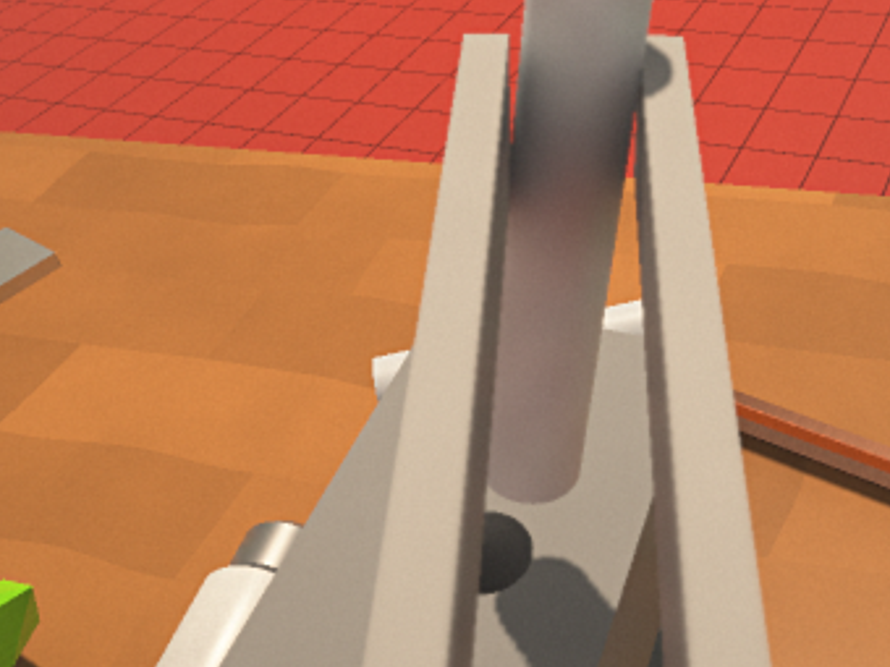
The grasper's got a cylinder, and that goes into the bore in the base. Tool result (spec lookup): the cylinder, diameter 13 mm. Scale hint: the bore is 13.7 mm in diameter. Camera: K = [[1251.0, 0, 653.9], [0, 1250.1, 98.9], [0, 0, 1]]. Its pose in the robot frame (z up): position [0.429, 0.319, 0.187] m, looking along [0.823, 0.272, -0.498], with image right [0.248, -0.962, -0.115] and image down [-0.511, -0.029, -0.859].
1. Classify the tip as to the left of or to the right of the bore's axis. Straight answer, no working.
right

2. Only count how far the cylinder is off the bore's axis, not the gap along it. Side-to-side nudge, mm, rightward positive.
-7 mm

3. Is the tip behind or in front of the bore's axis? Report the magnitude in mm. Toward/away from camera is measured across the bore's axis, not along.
1 mm in front

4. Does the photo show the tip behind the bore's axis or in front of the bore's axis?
in front

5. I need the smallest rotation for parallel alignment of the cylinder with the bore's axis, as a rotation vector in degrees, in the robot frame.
[-5, -4, -1]

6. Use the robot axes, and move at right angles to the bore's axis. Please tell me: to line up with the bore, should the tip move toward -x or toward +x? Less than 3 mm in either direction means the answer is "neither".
neither

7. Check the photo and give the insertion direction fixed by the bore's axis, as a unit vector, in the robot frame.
[0.00, 0.16, -0.99]

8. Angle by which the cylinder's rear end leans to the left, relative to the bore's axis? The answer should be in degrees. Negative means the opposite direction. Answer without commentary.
-6

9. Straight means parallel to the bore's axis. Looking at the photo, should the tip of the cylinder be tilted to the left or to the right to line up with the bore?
To the right.

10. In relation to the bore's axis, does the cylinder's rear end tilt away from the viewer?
yes

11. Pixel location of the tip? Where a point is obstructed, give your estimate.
(530, 465)

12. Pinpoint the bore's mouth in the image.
(483, 551)

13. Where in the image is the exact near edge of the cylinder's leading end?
(532, 504)

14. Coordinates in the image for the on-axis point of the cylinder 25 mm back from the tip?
(549, 313)

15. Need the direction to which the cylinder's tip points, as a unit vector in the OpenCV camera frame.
[-0.14, 0.86, 0.48]

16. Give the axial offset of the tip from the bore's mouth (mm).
18

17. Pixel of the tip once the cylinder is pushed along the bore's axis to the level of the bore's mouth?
(531, 556)

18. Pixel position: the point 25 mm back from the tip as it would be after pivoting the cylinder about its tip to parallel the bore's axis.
(528, 319)
